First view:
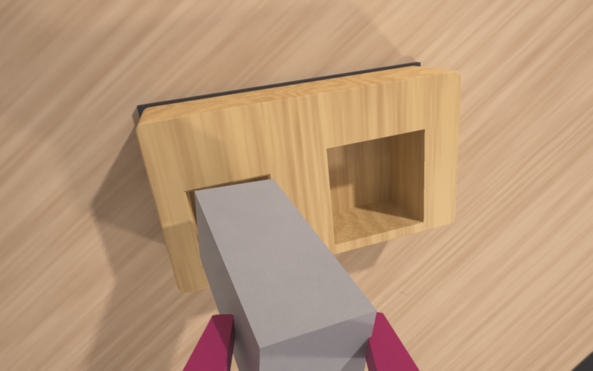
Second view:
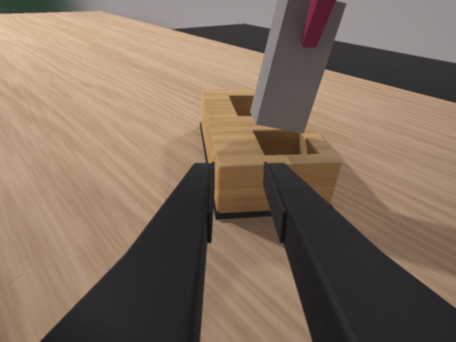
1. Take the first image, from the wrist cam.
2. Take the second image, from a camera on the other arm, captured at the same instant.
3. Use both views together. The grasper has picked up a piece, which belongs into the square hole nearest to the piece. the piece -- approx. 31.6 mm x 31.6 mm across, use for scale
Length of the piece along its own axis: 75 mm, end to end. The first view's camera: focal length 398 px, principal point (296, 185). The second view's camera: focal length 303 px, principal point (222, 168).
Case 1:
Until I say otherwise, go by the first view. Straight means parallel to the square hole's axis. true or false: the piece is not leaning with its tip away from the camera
true
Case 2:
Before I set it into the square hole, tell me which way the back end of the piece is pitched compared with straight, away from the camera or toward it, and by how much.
Away from the camera by 11°
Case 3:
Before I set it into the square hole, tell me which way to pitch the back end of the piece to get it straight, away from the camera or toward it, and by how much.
Toward the camera by 11°
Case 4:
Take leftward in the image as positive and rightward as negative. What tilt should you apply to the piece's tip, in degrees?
-5°
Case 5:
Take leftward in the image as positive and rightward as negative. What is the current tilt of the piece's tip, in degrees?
5°
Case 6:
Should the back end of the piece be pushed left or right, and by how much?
Left, 5°
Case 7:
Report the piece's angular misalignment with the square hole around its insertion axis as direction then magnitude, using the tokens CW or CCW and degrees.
CW 7
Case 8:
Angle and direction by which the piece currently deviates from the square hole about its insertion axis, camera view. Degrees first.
7° clockwise
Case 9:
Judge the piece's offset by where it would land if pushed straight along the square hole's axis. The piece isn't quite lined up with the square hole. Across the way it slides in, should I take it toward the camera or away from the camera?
away
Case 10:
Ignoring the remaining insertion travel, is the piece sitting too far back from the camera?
No.
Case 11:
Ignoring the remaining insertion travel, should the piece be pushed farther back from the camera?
Yes.
